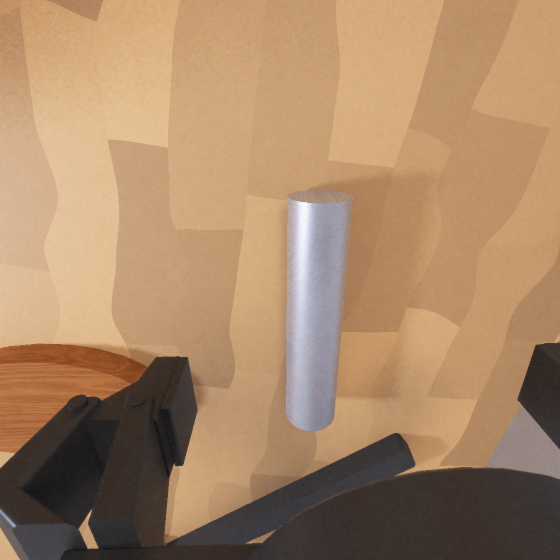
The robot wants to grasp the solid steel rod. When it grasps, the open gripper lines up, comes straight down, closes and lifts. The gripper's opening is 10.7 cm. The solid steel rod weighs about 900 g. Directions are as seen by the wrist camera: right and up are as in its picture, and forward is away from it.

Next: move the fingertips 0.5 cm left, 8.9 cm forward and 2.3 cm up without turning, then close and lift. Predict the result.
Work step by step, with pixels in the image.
Open fingertips: (222, 298) and (408, 291)
Their height above the table: 1.2 cm
Way in: clear.
The fingers overlap it by 2.0 cm from their tips.
Width at the pads: 3.2 cm
Once gripped, the pads press on it head-on.
Weight: about 900 g
Center of mass: (314, 320), 1.4 cm horizontally from the middle of where it's gripped
The pads can hold that.
Answer: It's held firmly, and lifts cleanly.

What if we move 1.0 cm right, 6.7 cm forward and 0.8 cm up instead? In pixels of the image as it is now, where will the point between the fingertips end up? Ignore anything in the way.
(349, 326)

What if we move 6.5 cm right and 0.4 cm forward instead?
(551, 375)

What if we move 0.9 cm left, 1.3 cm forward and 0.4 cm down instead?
(324, 380)

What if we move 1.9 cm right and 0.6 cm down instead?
(416, 396)

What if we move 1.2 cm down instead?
(359, 415)

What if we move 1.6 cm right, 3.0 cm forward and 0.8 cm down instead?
(382, 378)

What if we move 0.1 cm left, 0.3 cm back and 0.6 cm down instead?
(356, 401)
